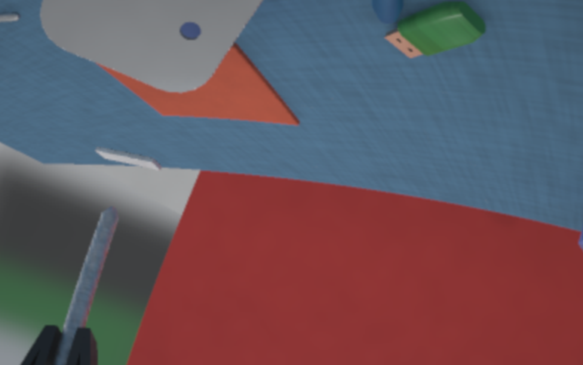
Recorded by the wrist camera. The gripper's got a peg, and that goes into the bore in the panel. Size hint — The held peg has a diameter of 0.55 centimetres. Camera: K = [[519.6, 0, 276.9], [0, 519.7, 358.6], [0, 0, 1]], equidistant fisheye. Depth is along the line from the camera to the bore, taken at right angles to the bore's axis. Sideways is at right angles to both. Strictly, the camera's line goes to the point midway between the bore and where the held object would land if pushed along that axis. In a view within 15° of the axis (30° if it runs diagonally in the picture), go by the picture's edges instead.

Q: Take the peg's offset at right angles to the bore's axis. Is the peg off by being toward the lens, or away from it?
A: Away from the lens, 40.8 mm.

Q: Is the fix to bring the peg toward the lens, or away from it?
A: Toward the lens, 40.8 mm.

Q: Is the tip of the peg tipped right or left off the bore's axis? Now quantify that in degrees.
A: 0°
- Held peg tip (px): (112, 209)
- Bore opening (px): (190, 31)
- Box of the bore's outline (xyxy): [179, 21, 200, 40]
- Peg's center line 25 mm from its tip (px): (90, 272)
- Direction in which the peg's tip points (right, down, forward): [0.05, -0.87, 0.49]
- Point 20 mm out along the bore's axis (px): (177, 58)
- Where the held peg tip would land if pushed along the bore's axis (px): (146, 120)
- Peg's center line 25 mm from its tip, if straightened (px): (90, 272)
